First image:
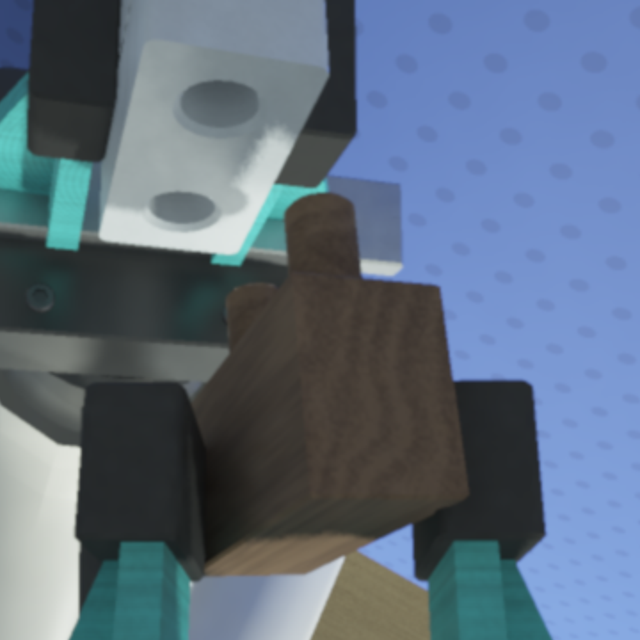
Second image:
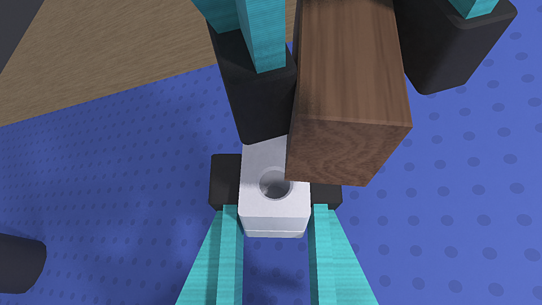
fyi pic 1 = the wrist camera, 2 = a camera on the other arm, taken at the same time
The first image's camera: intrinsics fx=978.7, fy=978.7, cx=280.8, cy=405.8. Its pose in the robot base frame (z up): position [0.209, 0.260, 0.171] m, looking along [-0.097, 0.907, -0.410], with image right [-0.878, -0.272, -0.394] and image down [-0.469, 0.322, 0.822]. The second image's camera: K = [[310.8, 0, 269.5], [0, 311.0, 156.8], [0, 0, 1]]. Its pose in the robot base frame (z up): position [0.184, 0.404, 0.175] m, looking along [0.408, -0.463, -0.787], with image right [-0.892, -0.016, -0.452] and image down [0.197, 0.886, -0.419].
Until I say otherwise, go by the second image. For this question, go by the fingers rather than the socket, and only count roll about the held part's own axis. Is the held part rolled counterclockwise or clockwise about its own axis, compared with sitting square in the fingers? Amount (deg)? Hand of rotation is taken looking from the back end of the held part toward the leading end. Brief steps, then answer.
Across its leading end, its midline runs from (300, 128) to (329, 130)
Square in the fingers, that would run from (301, 133) to (328, 126)
So it's rolled about 21° clockwise
So: Clockwise, 21 degrees

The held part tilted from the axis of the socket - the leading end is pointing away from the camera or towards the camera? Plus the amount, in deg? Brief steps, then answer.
If it were straight, the held part would be seen about 33° from end-on
It's seen about 34° from end-on
Its back end leans 34 - 33 = 1° away from the camera, so its leading end points towards the camera
So: Towards, 1 degree

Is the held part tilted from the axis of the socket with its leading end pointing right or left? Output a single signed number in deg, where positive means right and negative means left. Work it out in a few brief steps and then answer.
Leading end at (314, 129)
30 mm back along its center line: (341, 38)
If it were straight, that would be at (334, 38)
The difference has a component of 7.4 px right
At about 5.7 px/mm, that's 7.4 / 5.7 = 1.3 mm
Its back end leans asin(1.3 / 30) = 2° that way, so its leading end points left
So: -2

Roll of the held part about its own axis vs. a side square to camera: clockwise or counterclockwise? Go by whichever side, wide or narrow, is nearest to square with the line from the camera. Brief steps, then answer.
Across its leading end, its midline runs from (300, 128) to (329, 130)
Square to the camera, that would run from (301, 126) to (328, 133)
So it's rolled about 13° counterclockwise
So: Counterclockwise

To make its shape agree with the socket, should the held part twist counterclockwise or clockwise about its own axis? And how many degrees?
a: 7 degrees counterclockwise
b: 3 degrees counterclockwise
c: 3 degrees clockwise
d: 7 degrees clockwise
b

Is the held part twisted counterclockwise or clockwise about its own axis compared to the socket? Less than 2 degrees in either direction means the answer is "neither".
Clockwise
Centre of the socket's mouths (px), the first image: (199, 166)
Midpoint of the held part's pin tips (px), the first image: (284, 254)
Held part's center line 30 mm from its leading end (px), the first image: (304, 499)
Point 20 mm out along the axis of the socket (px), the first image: (199, 319)
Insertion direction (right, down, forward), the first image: [-0.03, -0.94, 0.33]
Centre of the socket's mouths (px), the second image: (275, 147)
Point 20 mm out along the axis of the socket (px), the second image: (275, 106)
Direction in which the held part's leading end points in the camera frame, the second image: [-0.03, 0.46, 0.89]
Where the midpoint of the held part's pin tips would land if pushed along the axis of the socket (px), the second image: (310, 149)
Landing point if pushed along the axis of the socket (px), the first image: (281, 178)

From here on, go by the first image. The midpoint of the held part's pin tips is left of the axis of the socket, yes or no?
No

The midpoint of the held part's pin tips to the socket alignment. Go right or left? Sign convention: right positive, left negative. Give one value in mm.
-10.0
